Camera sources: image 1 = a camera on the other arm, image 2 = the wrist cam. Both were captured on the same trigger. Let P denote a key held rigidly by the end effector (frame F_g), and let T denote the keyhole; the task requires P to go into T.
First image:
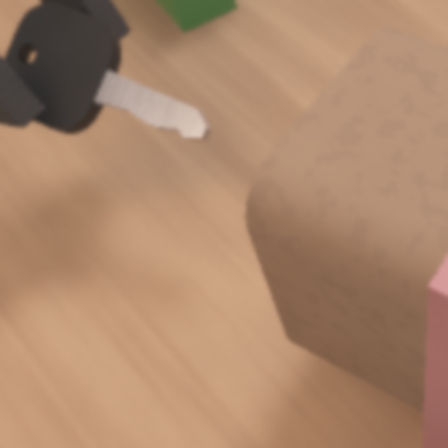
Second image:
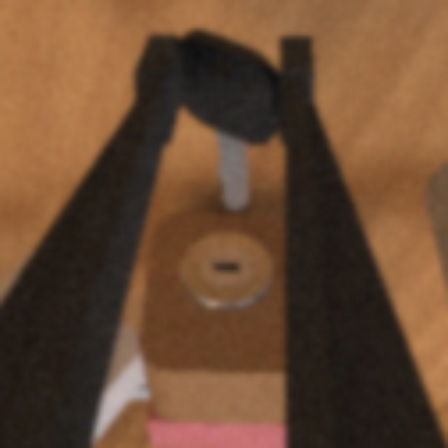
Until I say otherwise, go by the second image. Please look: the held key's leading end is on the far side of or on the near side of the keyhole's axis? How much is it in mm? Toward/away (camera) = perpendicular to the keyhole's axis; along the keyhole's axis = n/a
3.3 mm to the near side
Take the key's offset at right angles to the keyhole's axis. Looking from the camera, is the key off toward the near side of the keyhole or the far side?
Near side
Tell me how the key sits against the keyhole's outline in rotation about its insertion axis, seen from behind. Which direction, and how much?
Clockwise, 29.5 degrees
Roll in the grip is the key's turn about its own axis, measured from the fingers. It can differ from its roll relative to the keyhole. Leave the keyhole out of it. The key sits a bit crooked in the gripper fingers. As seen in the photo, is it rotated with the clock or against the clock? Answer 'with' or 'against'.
with
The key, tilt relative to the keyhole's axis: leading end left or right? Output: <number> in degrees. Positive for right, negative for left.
+1.4
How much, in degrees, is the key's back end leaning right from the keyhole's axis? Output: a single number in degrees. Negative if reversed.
-1.4
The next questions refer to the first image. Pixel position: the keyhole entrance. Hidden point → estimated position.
[328, 213]
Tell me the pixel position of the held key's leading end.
[206, 133]
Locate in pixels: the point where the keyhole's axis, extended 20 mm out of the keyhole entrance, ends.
[235, 170]
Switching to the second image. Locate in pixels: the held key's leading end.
[234, 204]
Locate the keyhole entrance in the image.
[226, 267]
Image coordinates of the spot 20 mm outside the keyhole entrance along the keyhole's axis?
[224, 215]
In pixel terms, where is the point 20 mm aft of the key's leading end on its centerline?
[230, 142]
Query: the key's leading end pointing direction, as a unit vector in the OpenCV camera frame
[0.00, 0.78, 0.62]
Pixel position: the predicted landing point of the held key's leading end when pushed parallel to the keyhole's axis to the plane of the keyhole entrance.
[236, 278]
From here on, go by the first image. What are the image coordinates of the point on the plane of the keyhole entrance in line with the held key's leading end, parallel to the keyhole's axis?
[334, 191]
